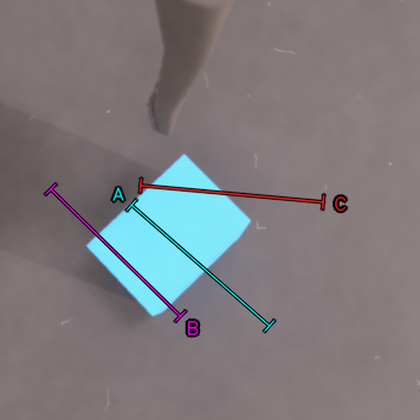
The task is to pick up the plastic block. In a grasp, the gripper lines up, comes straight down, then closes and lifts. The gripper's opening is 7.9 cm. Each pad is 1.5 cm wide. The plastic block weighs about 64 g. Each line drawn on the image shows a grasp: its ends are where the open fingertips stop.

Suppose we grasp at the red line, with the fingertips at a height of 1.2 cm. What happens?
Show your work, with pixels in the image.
Open fingertips: (140, 185) and (323, 202)
Way in: clear.
The fingers overlap it by 3.2 cm from their tips.
They meet a corner or a slope.
That's too steep for friction to hold.
Answer: It slips out as the fingers close.
